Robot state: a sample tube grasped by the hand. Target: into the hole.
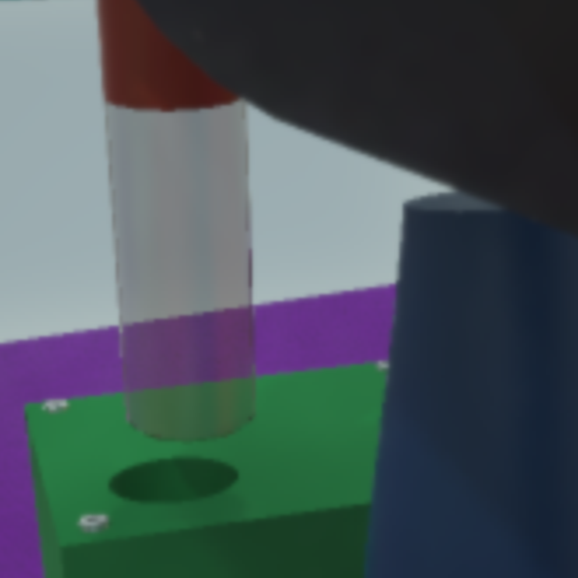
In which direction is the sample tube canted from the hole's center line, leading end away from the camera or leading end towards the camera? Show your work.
If it were straight, the sample tube would be seen about 72° from end-on
It's seen about 65° from end-on
Its tail end leans 72 - 65 = 7° towards the camera, so its leading end points away from the camera
Answer: away
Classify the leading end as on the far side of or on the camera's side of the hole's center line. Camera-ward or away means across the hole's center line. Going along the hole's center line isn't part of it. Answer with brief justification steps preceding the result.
Leading end at (191, 417), hole at (173, 479)
Gap along the axis ≈ 11.1 mm
Pushed straight in, it lands at (197, 485)
Its miss has a component of 8.0 px towards the camera
Scale that way ≈ 2.24 px/mm
Offset = 8.0 / 2.24 = 3.6 mm
Answer: camera's side
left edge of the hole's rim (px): (108, 484)
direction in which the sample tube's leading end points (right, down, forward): [0.01, 0.90, 0.44]
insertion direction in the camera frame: [0.05, 0.94, 0.34]
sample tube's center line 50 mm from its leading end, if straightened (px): (164, 78)
